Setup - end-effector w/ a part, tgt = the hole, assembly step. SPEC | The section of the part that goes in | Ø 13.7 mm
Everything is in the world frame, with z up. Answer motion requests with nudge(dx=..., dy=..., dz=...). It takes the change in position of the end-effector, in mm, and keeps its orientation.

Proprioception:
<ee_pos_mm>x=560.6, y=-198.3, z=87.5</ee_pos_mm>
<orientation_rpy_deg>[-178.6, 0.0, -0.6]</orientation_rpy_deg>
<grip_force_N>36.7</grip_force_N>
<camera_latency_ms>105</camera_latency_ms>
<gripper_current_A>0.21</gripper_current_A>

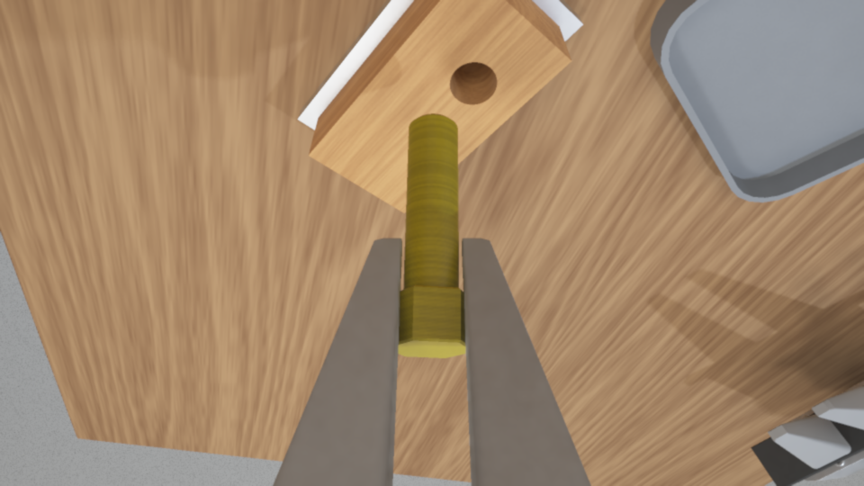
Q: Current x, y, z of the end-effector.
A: x=560.6, y=-198.3, z=87.5

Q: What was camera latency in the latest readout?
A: 105 ms

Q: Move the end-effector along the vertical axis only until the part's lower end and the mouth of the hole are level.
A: nudge(dx=0.0, dy=0.0, dz=-25.1)

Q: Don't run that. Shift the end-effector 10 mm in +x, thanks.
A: nudge(dx=10.0, dy=0.0, dz=0.0)
